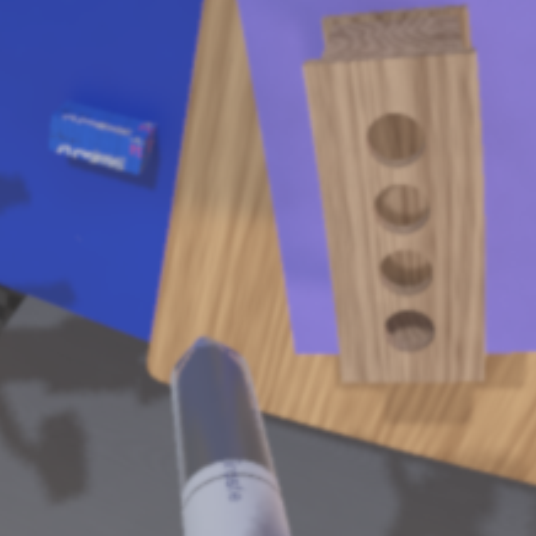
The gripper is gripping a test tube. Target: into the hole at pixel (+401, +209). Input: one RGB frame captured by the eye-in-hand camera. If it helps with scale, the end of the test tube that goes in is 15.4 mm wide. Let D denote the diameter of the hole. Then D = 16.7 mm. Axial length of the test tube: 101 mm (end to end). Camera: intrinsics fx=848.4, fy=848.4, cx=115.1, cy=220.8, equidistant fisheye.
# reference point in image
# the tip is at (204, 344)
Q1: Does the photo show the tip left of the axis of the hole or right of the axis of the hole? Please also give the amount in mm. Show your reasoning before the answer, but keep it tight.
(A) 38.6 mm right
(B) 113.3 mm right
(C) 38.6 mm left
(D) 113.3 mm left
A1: Tip at (204, 344), hole at (401, 209)
Gap along the axis ≈ 82.9 mm
Pushed straight in, it lands at (274, 169)
Its miss has a component of 133.0 px left
Scale that way ≈ 3.45 px/mm
Offset = 133.0 / 3.45 = 38.6 mm
Final answer: C
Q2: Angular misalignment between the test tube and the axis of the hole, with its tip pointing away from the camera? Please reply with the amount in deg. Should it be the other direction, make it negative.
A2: +12
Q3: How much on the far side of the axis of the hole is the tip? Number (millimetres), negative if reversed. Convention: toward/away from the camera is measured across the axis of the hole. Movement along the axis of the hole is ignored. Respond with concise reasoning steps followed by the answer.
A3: Tip at (204, 344), hole at (401, 209)
Gap along the axis ≈ 82.9 mm
Pushed straight in, it lands at (274, 169)
Its miss has a component of 10.0 px towards the camera
Scale that way ≈ 3.08 px/mm
Offset = 10.0 / 3.08 = 3.2 mm
Final answer: -3.2
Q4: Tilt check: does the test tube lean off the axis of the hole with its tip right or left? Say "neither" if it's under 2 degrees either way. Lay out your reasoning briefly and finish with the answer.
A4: Tip at (204, 344)
50 mm back along its center line: (230, 498)
If it were straight, that would be at (127, 523)
The difference has a component of 93.6 px right
At about 6.16 px/mm, that's 93.6 / 6.16 = 15.2 mm
Its rear end leans asin(15.2 / 50) = 18° that way, so its tip points left
Final answer: Left
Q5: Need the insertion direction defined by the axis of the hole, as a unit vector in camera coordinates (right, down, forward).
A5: [0.33, -0.49, 0.81]
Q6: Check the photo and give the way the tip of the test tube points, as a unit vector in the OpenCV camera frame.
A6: [0.01, -0.36, 0.93]
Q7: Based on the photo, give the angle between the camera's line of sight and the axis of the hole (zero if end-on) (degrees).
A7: 29 degrees
